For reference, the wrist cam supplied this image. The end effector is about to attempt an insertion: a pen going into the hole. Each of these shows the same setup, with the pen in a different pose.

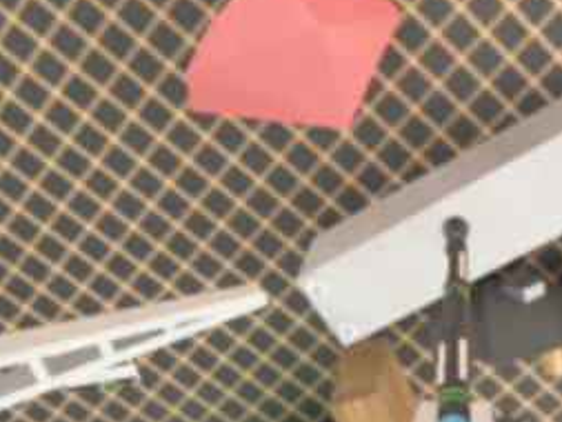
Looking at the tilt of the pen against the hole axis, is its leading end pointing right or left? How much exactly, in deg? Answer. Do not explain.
0°

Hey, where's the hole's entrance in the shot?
[455, 229]

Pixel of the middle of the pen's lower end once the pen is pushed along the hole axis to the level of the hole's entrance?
[456, 228]

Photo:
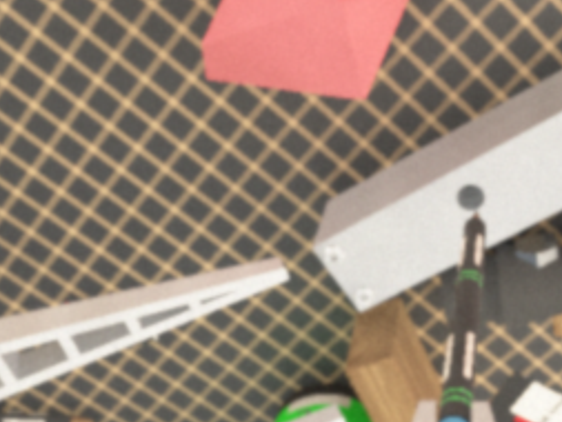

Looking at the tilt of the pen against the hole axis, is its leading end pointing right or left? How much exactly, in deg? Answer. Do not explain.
Right, 3°

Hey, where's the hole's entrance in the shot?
[470, 197]

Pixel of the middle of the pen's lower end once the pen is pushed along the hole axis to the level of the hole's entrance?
[476, 197]

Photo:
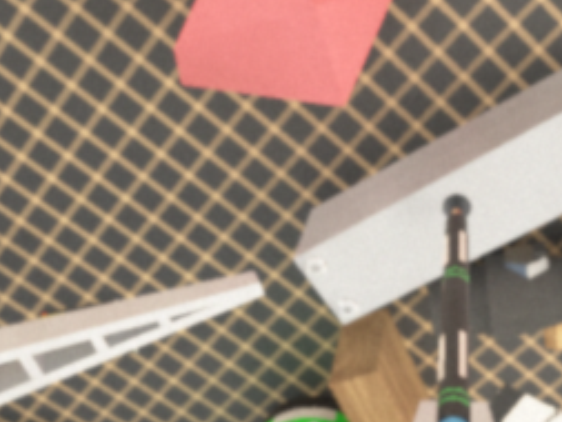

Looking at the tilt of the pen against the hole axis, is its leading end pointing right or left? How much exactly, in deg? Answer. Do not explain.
0°

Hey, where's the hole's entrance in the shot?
[456, 207]

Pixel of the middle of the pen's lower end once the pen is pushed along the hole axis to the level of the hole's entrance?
[456, 207]
